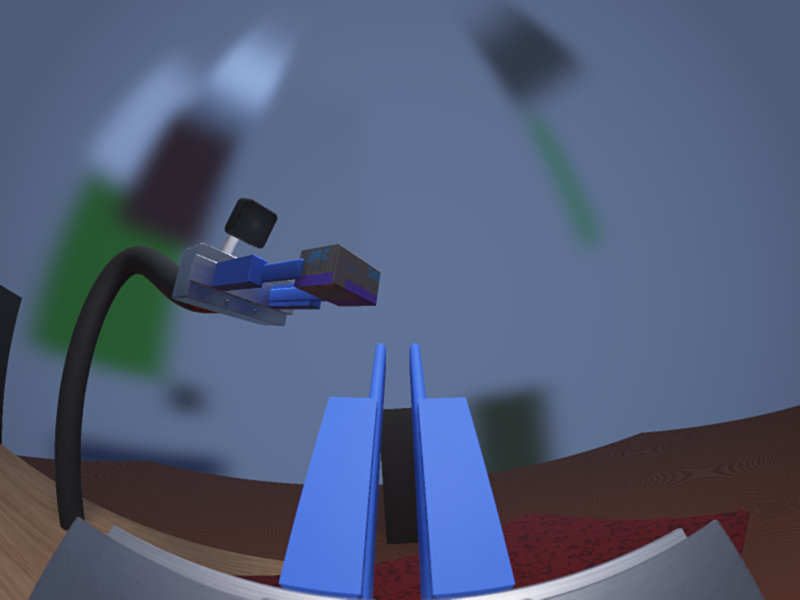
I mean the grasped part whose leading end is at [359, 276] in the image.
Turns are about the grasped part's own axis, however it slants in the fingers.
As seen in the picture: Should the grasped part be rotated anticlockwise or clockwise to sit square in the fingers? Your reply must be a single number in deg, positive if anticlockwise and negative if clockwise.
1
